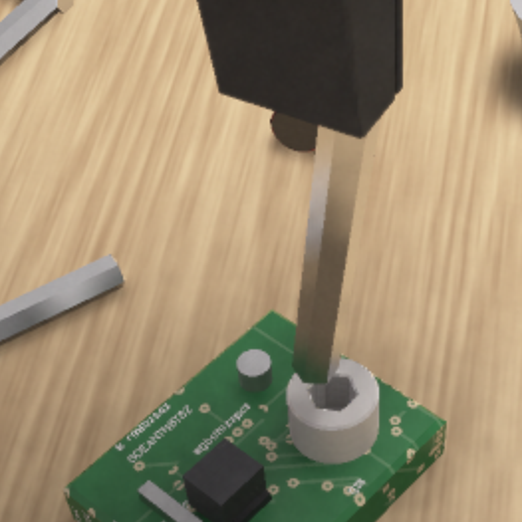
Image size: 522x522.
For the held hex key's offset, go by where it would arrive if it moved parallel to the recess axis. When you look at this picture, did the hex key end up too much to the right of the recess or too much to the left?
left
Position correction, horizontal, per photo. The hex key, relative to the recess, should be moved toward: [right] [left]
Right
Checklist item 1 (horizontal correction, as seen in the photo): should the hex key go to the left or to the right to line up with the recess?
Right
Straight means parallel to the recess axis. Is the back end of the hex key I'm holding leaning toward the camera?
Yes.
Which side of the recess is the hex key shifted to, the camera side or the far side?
The camera side, 2.4 mm.
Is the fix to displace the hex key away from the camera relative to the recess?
Yes
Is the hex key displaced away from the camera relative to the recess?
No
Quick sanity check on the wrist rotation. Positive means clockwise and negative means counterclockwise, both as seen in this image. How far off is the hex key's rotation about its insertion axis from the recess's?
-11°
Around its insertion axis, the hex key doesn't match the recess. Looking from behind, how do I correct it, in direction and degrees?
Clockwise by 11°
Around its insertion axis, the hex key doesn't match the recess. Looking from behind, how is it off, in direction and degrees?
Counter-clockwise by 11°
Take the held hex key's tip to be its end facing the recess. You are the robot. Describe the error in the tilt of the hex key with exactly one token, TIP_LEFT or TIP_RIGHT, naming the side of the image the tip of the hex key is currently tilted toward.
TIP_LEFT
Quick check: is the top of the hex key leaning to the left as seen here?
No.
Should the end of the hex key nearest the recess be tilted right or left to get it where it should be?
right
